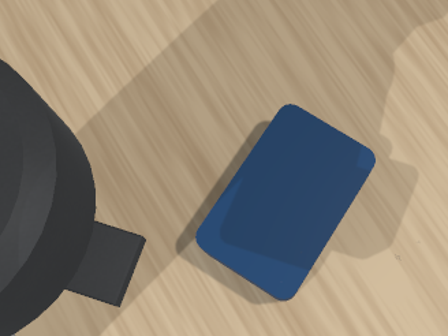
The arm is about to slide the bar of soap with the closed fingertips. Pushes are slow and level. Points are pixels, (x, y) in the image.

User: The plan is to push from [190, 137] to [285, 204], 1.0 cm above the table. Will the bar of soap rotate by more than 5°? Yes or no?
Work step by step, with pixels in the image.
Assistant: In the image, it goes mostly right.
The center of mass is at [287, 202].
The push's line passes through the center of mass.
Pushing right, through the center of mass, slides it with almost no turn.
Answer: No
